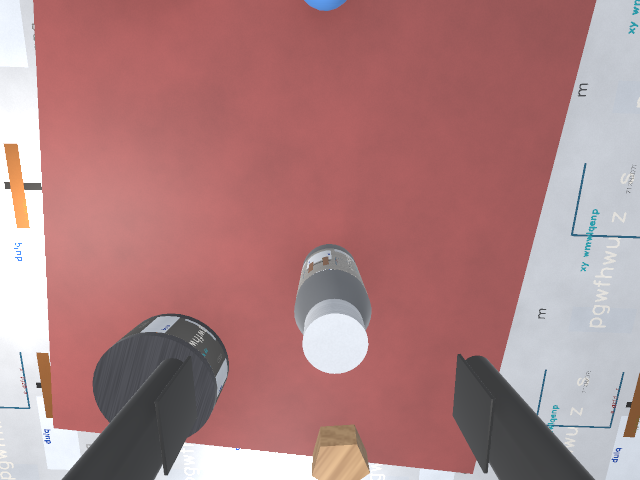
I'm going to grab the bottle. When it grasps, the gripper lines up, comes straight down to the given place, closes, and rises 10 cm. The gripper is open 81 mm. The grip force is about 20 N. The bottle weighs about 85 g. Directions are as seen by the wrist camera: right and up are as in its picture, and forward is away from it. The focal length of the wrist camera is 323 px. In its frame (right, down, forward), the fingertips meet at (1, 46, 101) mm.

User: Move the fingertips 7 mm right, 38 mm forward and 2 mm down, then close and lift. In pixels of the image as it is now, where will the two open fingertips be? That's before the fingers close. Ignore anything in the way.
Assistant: (244, 350) and (433, 348)

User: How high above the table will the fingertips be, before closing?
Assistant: 107 mm

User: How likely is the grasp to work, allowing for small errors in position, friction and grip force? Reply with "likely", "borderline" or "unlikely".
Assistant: borderline
